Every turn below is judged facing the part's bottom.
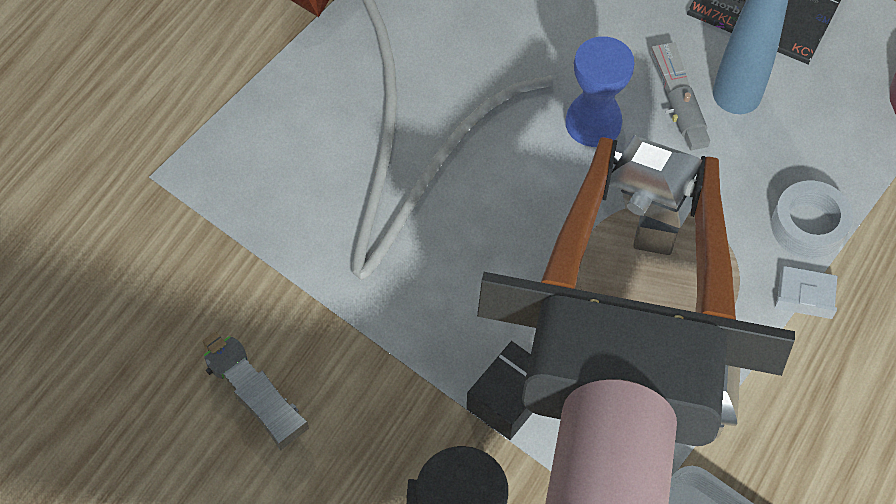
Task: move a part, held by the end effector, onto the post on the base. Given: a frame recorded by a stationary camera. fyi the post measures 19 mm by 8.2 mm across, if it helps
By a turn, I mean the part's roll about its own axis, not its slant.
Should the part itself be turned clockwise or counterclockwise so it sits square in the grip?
Clockwise
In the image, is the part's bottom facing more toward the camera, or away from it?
Away
